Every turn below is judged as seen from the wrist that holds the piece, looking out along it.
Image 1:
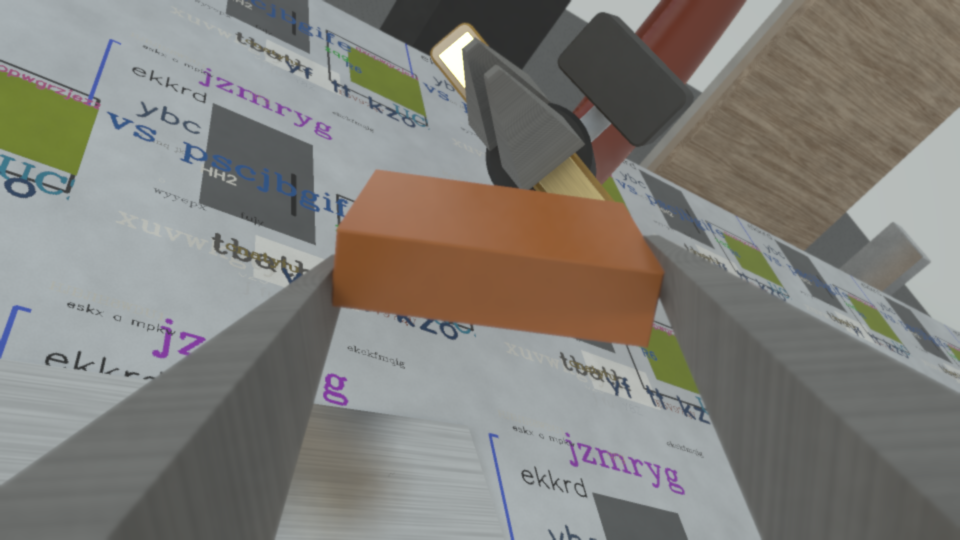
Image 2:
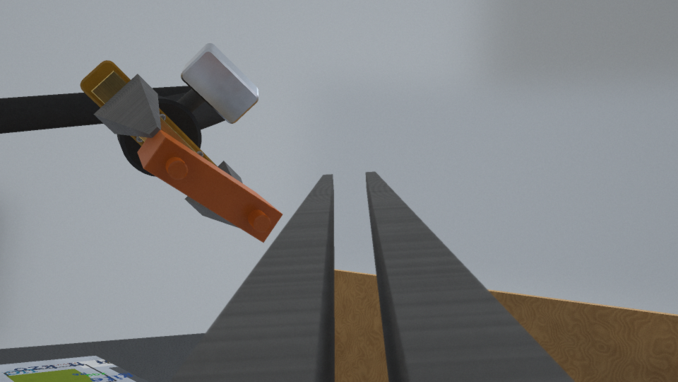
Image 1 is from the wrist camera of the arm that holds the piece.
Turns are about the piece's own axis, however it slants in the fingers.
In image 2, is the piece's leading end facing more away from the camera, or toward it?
Toward
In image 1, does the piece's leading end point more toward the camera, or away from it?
Away
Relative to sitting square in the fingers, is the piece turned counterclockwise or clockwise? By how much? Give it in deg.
Clockwise, 11 degrees
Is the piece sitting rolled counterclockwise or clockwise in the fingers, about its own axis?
Clockwise
